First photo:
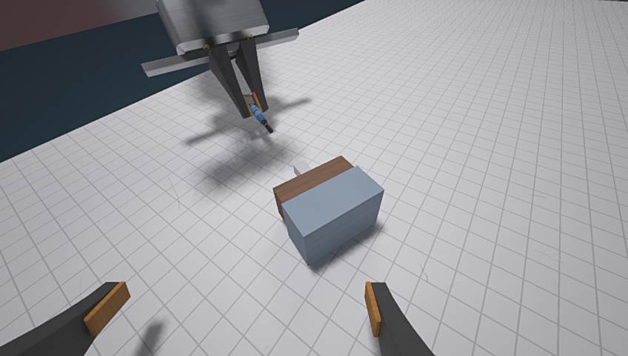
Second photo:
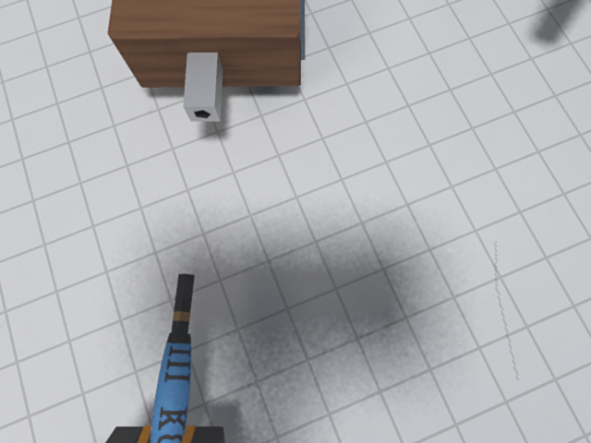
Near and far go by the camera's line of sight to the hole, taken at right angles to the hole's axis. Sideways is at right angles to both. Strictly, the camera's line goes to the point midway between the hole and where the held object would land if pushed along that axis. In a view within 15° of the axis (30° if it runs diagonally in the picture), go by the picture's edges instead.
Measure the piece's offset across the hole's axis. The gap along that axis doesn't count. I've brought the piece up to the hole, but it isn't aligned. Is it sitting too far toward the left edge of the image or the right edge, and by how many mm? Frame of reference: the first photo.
The right edge, 1.5 mm
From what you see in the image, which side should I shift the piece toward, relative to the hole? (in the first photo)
The left
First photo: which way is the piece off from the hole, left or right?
right
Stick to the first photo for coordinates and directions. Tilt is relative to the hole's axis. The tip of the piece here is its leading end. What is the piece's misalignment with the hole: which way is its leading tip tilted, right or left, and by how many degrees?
Left, 3 degrees
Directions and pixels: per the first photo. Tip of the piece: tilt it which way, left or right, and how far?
3° to the right
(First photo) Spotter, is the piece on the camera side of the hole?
Yes
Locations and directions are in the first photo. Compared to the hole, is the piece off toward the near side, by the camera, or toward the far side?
Toward the near side, 2.5 mm.
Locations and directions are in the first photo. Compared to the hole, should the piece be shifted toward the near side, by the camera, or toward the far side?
Toward the far side, 2.5 mm.
